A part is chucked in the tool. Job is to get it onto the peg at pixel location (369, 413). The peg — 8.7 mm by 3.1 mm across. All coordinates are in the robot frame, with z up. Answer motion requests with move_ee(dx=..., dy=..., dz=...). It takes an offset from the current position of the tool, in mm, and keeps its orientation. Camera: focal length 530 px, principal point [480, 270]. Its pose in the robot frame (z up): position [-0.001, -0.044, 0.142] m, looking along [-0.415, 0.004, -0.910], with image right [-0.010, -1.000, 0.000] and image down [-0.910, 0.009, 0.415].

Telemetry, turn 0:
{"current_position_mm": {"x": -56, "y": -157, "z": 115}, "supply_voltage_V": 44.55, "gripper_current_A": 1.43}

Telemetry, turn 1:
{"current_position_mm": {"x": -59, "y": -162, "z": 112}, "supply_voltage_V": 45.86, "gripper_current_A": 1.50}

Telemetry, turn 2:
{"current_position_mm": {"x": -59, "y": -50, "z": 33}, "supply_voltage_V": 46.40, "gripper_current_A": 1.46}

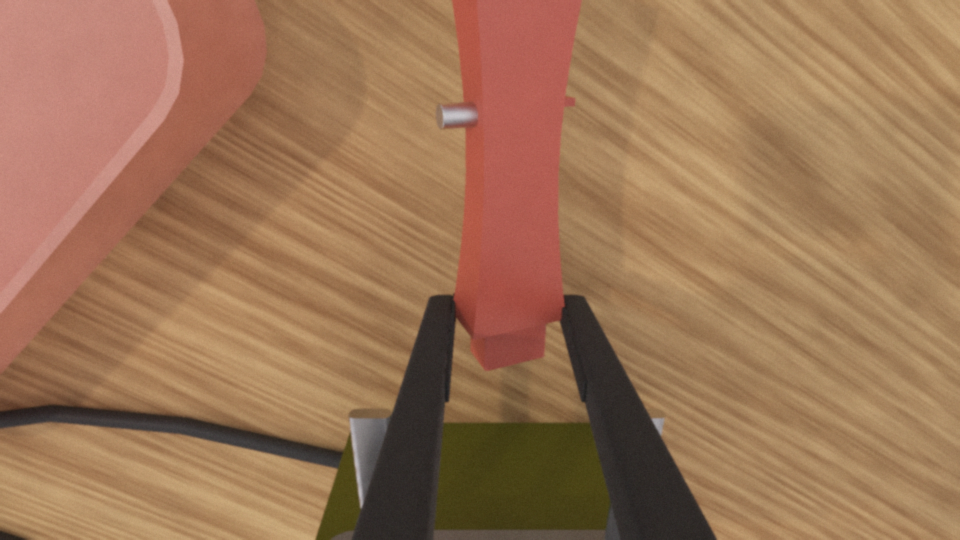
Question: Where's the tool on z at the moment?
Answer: 33 mm
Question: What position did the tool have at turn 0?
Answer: {"x": -56, "y": -157, "z": 115}
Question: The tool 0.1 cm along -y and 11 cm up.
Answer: move_ee(dx=0, dy=-1, dz=110)
